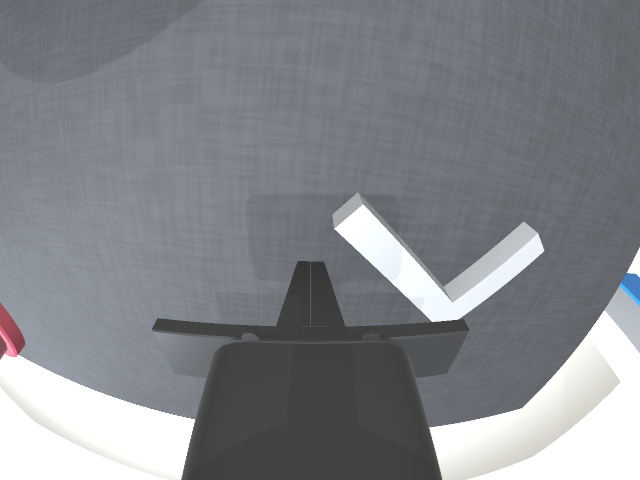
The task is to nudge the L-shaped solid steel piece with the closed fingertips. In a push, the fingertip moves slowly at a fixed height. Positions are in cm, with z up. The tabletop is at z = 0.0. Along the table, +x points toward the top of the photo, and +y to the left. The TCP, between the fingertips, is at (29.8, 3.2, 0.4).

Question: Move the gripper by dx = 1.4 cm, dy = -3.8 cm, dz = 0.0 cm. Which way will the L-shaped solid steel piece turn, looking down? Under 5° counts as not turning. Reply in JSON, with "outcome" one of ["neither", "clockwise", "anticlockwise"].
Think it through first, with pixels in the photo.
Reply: The push goes from (310, 269) to (398, 241).
In the photo, it goes mostly right.
The center of mass is at (445, 271).
The push's line passes above the center of mass.
Pushing right, above the center of mass, turns it clockwise.
Answer: {"outcome": "clockwise"}

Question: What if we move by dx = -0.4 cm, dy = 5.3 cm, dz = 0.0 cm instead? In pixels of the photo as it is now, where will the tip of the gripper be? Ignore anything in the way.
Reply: (198, 276)
